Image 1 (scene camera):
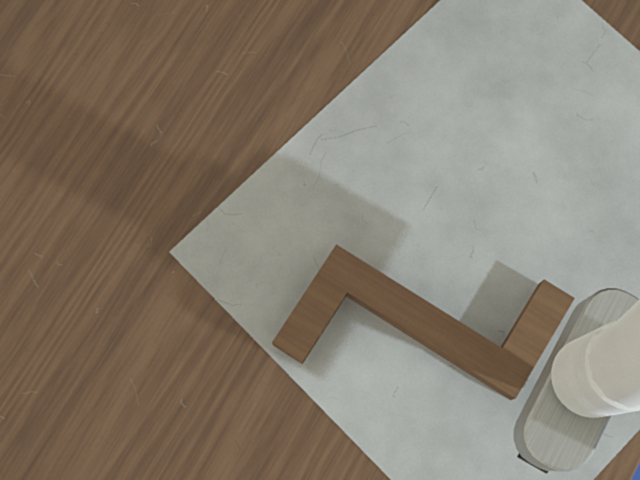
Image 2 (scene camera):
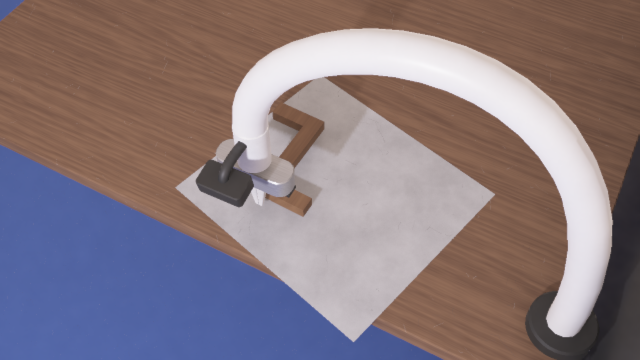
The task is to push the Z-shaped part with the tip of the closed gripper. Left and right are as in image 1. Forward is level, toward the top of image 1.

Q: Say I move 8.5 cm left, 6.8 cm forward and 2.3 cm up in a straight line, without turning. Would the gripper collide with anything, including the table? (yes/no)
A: yes
